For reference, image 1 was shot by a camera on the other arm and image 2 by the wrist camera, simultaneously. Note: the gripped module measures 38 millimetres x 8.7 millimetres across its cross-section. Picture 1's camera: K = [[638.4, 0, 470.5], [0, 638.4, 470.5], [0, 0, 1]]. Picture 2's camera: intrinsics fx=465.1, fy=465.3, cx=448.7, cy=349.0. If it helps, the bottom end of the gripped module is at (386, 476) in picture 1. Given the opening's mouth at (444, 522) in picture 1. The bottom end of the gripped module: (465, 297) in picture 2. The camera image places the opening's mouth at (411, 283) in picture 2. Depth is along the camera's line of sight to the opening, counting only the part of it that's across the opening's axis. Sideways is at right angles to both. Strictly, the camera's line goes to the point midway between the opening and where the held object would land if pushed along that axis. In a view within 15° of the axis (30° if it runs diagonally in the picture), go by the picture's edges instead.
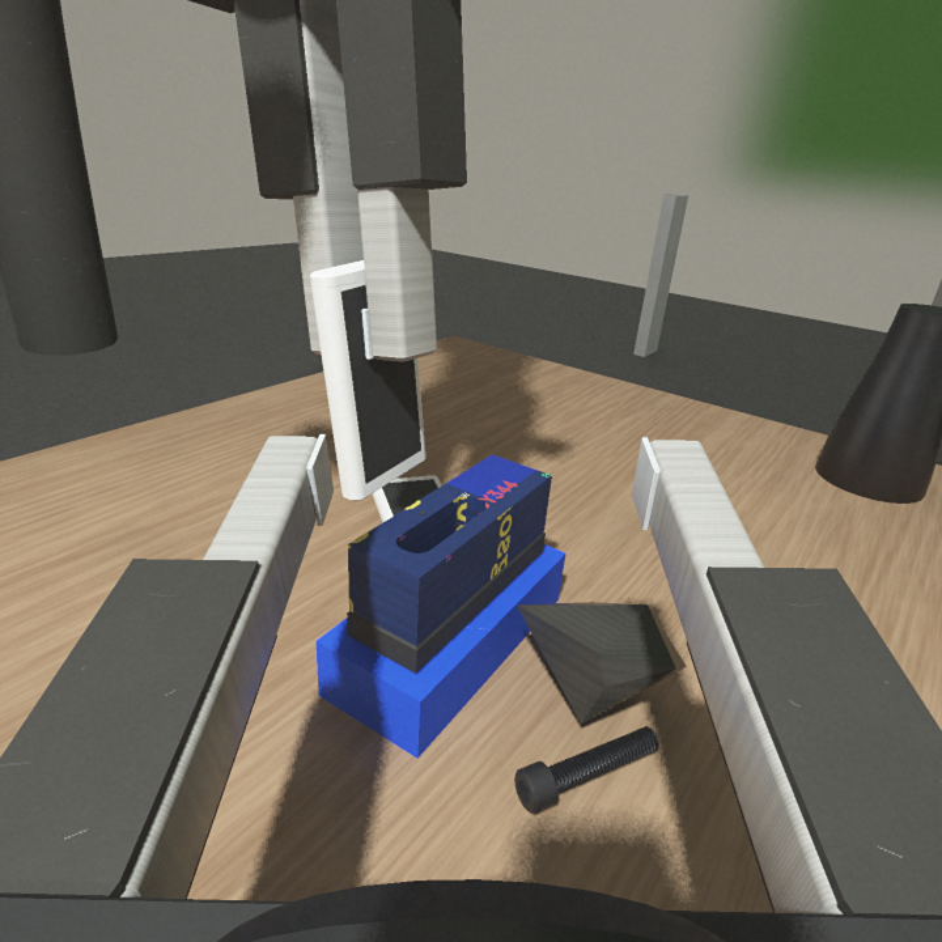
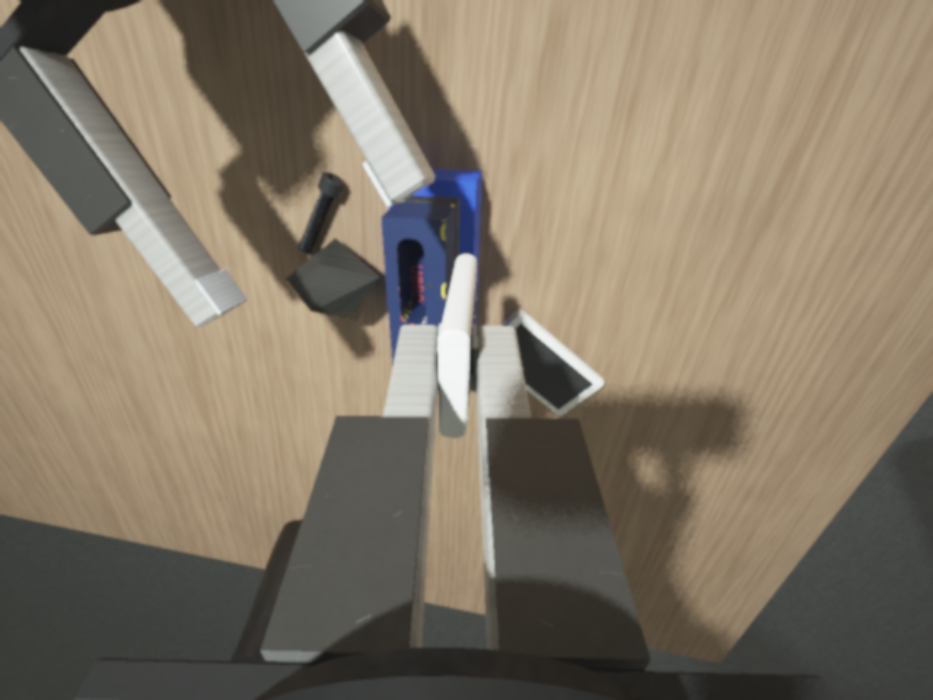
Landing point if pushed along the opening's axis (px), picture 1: (386, 496)

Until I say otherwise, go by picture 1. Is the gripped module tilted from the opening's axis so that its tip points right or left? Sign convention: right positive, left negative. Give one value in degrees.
6

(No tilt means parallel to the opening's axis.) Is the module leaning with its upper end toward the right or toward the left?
Its upper end is leaning toward the left.
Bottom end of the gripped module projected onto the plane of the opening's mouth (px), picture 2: (468, 289)
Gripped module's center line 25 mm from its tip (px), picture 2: (462, 322)

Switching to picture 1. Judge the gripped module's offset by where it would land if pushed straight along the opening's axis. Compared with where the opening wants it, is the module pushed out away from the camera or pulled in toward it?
Pushed out

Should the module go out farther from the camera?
No

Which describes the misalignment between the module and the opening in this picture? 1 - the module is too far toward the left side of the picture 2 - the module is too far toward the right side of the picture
1

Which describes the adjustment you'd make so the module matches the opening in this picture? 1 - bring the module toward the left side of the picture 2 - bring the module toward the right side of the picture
2
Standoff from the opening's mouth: 8 mm
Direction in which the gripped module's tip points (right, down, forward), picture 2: [0.08, -0.48, 0.87]
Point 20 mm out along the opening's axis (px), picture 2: (400, 303)
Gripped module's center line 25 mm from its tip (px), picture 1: (378, 408)
